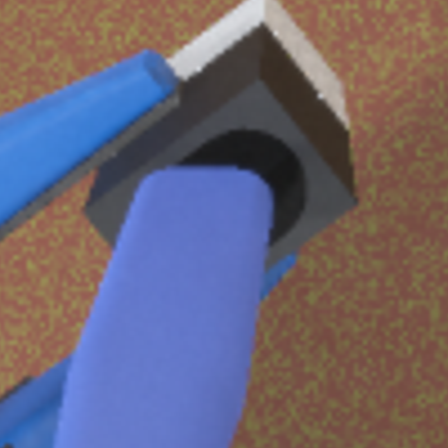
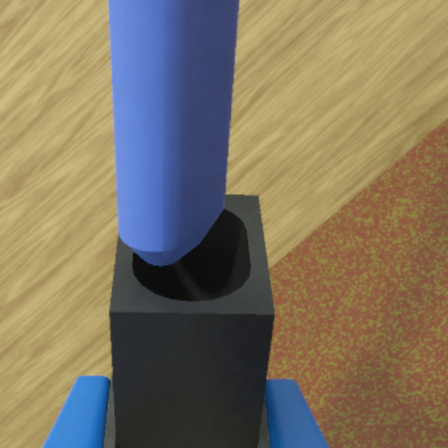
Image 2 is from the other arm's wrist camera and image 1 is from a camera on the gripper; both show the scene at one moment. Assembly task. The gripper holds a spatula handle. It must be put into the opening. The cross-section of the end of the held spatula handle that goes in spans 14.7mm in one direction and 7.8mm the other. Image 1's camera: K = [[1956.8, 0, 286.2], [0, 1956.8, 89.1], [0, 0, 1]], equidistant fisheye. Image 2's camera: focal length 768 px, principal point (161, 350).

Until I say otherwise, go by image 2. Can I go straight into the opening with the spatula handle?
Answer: No. Tilt the spatula handle's tail end 3° away from the viewer, pivoting on its leading end. Twist it 37° anticlockwise, as seen from its tail end. Shift the spatula handle 2.3 mm to the right. Then push it straight in.
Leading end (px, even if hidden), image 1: (206, 193)
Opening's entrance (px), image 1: (219, 208)
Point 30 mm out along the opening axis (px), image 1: (209, 292)
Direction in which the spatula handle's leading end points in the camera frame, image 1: [0.04, -0.23, 0.97]
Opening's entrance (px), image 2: (191, 247)
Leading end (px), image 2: (172, 244)
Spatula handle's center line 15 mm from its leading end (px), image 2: (174, 128)
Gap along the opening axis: 0.3 mm
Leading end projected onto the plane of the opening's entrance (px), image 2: (172, 247)
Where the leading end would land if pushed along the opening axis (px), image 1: (206, 192)
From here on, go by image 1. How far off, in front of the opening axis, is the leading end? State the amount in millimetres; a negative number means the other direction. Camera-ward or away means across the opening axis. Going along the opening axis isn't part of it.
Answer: 1.6
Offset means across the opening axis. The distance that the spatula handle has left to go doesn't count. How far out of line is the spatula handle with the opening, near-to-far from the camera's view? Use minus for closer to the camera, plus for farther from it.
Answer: -1.6 mm
